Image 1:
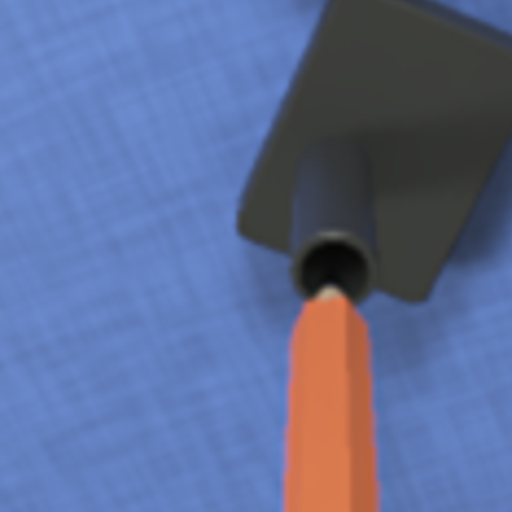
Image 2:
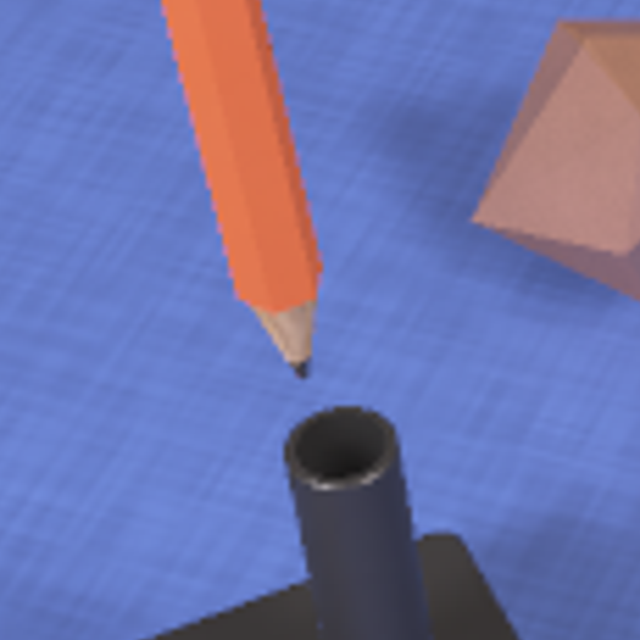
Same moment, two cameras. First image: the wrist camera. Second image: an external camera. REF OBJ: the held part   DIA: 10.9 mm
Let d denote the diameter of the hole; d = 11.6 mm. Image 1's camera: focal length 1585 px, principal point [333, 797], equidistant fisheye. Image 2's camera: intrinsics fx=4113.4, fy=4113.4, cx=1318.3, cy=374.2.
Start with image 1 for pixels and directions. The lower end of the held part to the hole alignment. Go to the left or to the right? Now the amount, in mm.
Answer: right, 0.7 mm
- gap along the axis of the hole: 16.7 mm
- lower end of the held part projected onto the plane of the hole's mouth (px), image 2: [320, 466]
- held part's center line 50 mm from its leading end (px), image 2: [232, 87]
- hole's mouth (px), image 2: [341, 445]
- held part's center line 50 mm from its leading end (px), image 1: [330, 427]

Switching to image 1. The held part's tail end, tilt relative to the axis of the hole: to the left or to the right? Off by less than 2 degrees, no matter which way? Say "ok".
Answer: ok
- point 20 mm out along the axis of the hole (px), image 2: [320, 336]
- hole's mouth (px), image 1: [334, 272]
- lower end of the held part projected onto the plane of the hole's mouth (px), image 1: [329, 249]
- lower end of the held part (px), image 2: [303, 376]
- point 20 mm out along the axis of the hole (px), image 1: [334, 321]
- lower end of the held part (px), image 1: [329, 288]

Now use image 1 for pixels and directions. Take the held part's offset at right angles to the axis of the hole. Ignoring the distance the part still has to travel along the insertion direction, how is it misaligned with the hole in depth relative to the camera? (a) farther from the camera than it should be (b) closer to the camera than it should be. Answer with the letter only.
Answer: b

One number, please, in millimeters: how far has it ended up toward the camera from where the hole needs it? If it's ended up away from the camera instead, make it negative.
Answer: +4.2 mm

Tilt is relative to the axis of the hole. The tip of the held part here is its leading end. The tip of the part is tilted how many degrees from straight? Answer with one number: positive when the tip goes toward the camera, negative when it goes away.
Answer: -2°

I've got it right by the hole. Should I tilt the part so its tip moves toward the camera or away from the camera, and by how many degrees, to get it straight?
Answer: Tip toward the camera, 2°
